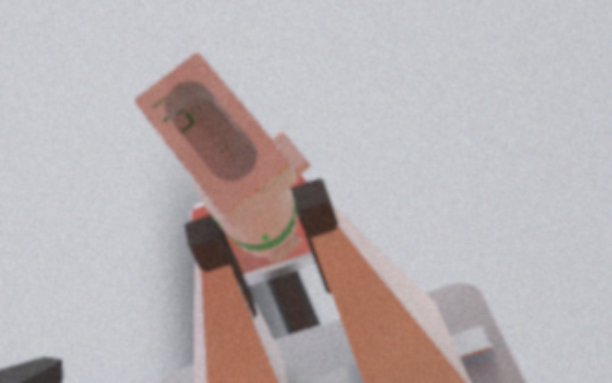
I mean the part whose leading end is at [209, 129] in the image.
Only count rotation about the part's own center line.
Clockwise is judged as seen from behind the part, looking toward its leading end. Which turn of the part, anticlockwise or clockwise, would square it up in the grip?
anticlockwise
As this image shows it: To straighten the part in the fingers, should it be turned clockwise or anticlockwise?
clockwise
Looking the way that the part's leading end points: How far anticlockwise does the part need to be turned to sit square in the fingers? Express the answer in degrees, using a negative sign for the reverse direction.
20
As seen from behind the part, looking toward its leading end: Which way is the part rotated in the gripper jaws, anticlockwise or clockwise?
clockwise
